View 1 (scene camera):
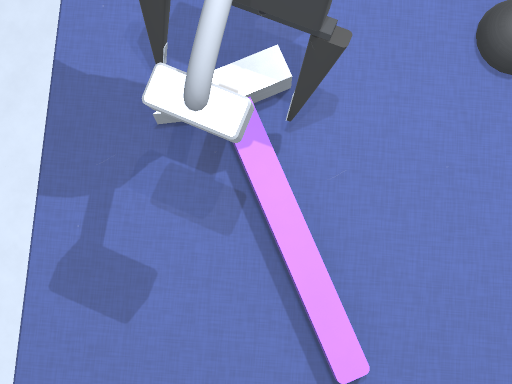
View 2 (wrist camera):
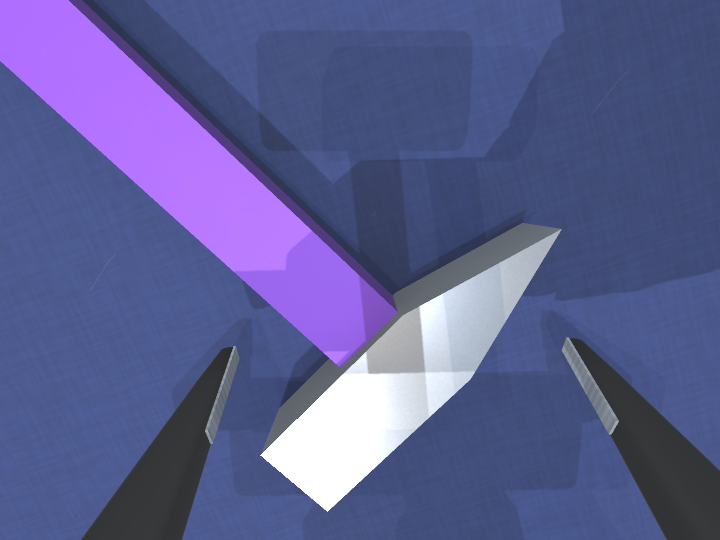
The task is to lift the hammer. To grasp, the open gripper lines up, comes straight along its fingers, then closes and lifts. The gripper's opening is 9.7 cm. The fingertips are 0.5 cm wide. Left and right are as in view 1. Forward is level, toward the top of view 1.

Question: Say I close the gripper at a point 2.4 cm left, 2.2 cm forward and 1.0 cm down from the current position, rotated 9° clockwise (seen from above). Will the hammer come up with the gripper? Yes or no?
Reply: No
